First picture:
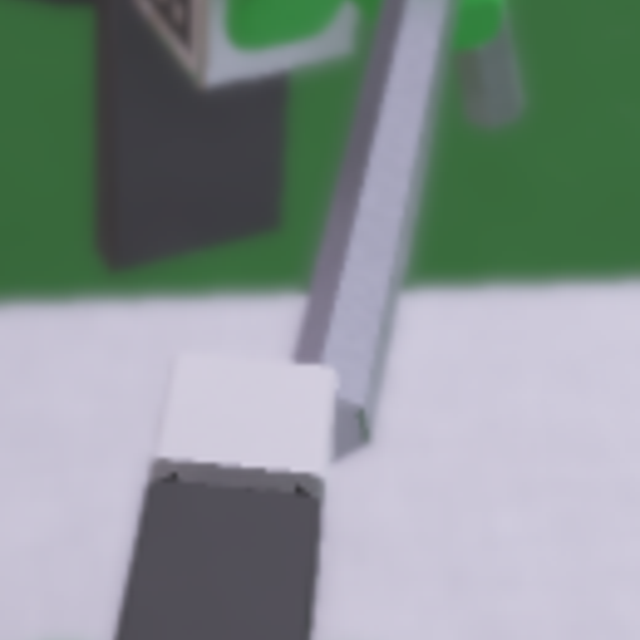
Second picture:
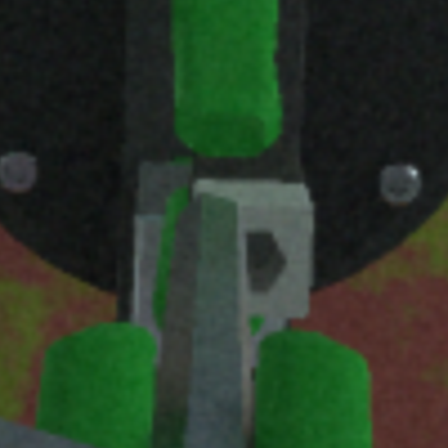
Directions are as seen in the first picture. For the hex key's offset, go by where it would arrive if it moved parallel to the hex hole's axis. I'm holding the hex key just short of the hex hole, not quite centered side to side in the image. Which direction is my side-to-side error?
Rightward.
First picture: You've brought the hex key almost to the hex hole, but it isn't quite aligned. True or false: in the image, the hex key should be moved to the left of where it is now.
True
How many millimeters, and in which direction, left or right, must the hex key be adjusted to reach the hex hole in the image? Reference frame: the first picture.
4.1 mm, left
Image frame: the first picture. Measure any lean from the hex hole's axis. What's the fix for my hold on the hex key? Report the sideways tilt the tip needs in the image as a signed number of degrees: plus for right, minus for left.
4°
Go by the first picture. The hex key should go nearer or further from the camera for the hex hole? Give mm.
Nearer, 3.3 mm.
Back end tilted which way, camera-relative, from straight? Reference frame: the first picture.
Away from the camera.
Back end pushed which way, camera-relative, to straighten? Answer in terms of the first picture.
Toward the camera.
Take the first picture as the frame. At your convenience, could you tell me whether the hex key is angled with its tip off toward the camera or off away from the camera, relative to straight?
Toward
